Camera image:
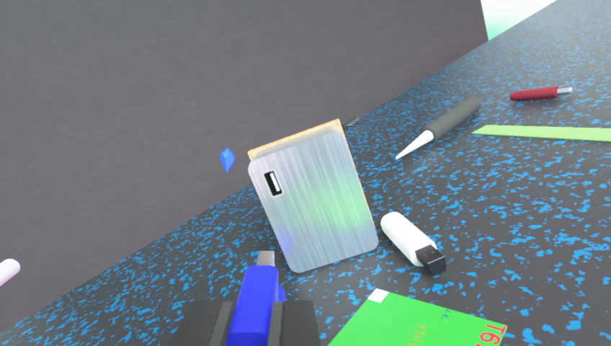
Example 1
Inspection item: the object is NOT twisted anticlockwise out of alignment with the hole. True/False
True
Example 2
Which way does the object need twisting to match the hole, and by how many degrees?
Counterclockwise, 20°
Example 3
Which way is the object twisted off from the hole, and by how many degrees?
Clockwise, 20°
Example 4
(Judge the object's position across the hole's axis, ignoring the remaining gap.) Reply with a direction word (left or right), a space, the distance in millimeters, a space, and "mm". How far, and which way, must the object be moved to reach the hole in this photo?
left 5 mm
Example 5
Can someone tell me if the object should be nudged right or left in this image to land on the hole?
It should be nudged left.
